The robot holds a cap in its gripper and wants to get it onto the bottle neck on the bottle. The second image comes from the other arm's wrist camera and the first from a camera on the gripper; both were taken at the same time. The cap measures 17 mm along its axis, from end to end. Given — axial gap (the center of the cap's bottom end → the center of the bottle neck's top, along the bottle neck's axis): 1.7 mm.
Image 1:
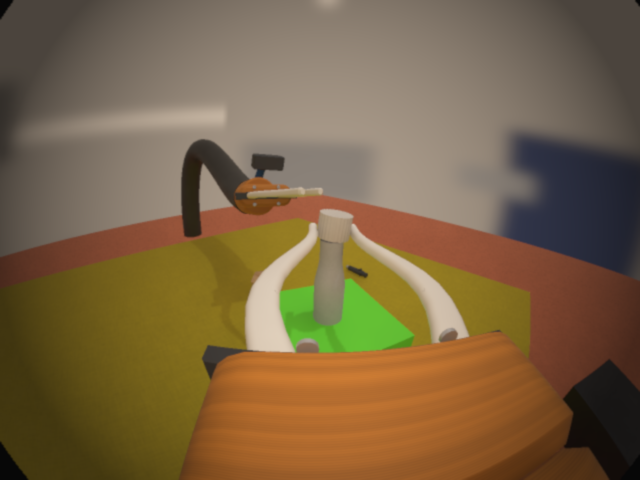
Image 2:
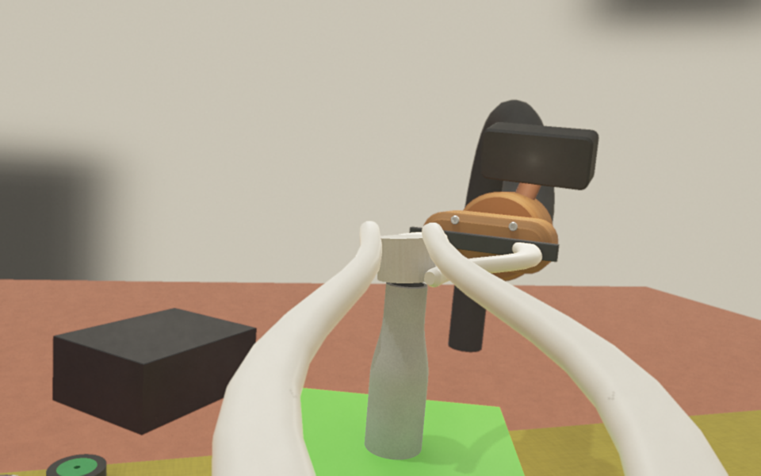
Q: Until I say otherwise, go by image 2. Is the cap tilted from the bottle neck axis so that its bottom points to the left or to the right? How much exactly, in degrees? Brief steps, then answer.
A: Bottom at (406, 278)
10 mm back along its center line: (406, 253)
If it were straight, that would be at (408, 253)
The difference has a component of 2.7 px to the left
At about 2.57 px/mm, that's 2.7 / 2.57 = 1.1 mm
Its back end leans asin(1.1 / 10) = 6° that way, so its bottom points to the right
So: Right, 6°
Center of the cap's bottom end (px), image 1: (332, 236)
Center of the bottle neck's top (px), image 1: (332, 239)
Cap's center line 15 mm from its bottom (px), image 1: (336, 215)
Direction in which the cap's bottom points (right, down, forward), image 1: [-0.15, 0.94, 0.30]
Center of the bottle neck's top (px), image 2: (406, 283)
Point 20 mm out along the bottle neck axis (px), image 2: (411, 232)
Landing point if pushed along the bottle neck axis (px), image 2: (406, 283)
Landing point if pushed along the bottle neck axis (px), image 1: (332, 239)
